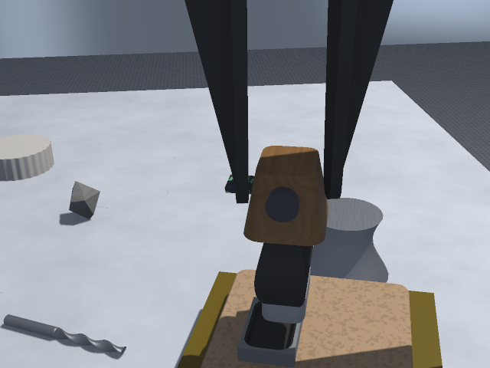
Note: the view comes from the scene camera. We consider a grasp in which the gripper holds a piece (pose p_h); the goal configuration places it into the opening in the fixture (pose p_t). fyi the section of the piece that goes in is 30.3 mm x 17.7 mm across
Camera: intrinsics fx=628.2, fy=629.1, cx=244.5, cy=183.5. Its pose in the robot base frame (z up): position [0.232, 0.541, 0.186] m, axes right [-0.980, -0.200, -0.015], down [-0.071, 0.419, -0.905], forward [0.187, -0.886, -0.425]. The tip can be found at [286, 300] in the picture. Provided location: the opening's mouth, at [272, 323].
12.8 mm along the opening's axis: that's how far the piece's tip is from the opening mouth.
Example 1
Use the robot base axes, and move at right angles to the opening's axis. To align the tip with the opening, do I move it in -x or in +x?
+x
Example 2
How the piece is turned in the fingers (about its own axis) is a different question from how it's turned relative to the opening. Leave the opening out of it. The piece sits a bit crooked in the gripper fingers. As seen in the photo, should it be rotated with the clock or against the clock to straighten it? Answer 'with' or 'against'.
against
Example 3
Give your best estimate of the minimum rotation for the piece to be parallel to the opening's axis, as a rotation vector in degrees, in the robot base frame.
[3, 0, 0]
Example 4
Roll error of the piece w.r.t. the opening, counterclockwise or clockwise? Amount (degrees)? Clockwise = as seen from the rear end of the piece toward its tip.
1 degree counterclockwise
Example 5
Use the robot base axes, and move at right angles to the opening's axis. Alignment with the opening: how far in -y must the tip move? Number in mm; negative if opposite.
0
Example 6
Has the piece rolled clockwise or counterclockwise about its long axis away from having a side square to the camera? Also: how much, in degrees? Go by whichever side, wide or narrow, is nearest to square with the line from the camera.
7 degrees clockwise
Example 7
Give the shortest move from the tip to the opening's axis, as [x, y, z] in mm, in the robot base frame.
[5.9, 0.2, 0.0]
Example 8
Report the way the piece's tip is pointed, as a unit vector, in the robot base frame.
[0.00, -0.05, -1.00]
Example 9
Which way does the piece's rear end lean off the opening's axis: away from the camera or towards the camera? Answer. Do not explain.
towards
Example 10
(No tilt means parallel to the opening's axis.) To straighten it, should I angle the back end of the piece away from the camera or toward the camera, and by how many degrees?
Away from the camera, 3 degrees
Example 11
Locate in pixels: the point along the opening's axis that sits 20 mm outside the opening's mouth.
[272, 284]
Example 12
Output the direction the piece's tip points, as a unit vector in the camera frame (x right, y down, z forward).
[0.02, 0.88, 0.47]
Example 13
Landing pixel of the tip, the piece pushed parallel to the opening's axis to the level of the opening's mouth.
[286, 324]
